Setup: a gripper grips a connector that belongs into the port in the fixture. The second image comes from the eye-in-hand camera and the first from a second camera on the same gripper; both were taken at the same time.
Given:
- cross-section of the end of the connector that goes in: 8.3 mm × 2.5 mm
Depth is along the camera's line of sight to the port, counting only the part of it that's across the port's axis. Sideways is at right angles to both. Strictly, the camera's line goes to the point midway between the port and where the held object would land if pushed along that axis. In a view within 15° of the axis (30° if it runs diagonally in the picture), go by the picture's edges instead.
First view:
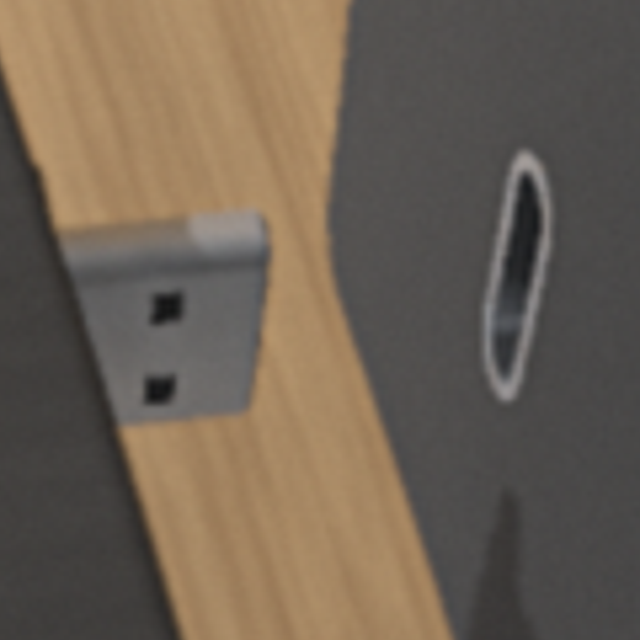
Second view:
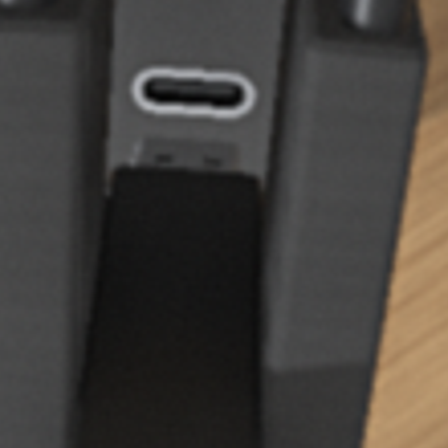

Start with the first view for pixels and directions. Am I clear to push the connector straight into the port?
Yes. It's lined up and straight, so push it straight in.
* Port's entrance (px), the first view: (517, 279)
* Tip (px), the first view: (255, 313)
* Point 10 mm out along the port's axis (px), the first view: (231, 316)
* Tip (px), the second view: (189, 151)
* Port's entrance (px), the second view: (193, 92)
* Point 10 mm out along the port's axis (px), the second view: (188, 156)
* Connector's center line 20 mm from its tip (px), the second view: (176, 306)
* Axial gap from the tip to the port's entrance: 9.2 mm
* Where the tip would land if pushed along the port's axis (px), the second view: (193, 92)
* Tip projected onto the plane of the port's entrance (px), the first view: (517, 279)
